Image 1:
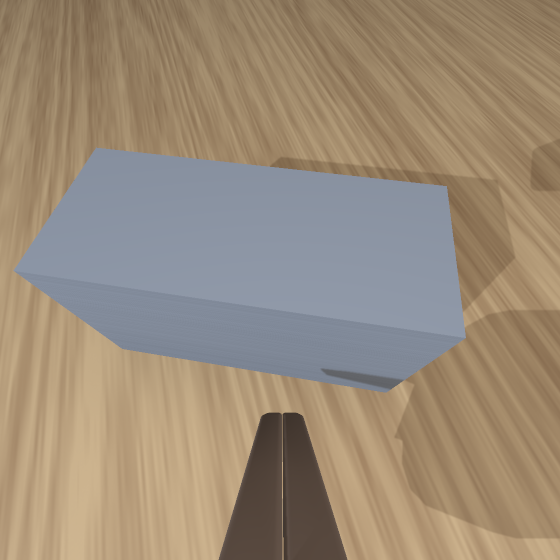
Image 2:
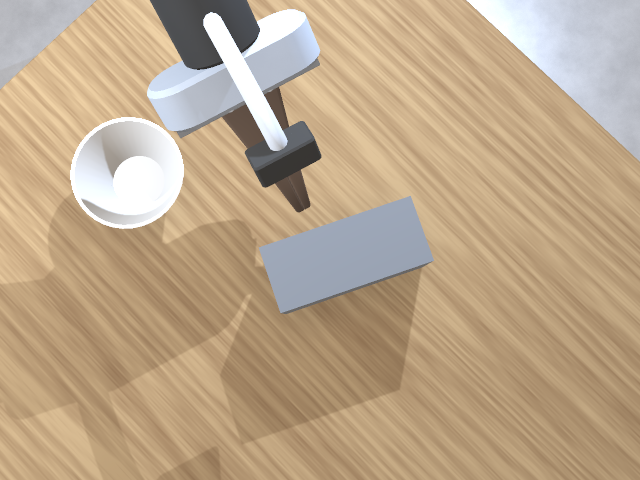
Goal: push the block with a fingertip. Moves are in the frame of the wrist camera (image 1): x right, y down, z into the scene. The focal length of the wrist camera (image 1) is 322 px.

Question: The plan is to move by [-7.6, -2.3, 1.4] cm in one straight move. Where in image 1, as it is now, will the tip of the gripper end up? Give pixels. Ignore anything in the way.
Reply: [84, 344]

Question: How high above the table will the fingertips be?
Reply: 4.4 cm

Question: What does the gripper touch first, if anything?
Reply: Nothing

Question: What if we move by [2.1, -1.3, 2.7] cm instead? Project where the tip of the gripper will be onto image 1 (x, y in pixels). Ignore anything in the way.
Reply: [331, 360]

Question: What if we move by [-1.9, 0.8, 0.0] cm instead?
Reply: [226, 442]

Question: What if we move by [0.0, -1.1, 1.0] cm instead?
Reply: [281, 377]

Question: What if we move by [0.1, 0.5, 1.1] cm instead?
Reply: [285, 421]
